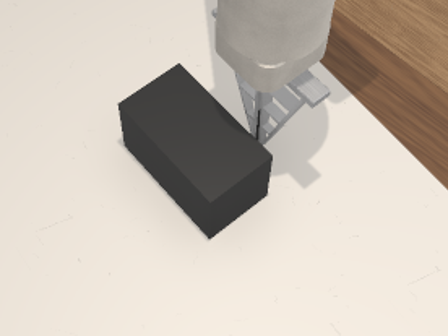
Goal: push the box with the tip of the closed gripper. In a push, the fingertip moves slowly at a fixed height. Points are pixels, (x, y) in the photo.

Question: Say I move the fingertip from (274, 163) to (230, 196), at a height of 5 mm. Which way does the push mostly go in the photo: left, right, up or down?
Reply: left

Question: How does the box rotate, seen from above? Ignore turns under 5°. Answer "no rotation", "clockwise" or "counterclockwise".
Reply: clockwise
